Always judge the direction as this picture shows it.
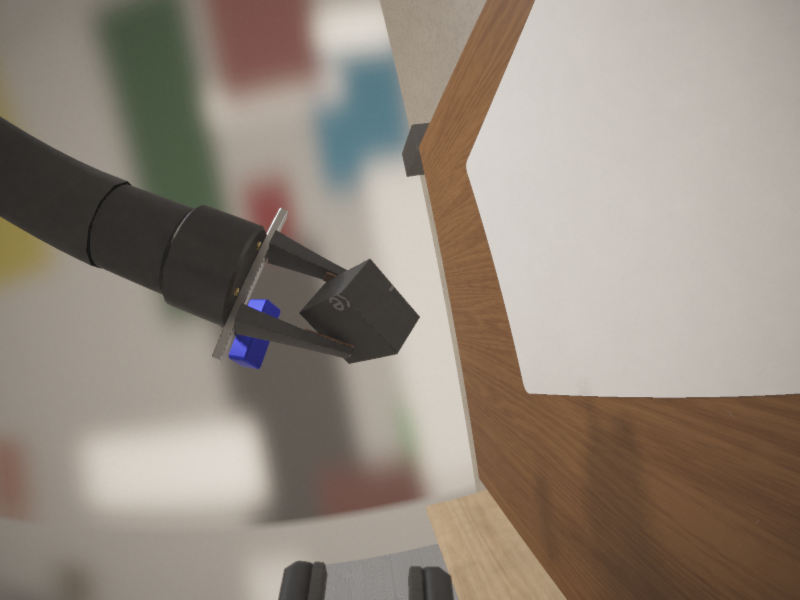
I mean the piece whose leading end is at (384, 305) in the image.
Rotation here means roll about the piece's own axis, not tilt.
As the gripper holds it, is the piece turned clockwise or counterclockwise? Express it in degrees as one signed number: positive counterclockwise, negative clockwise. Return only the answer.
-19
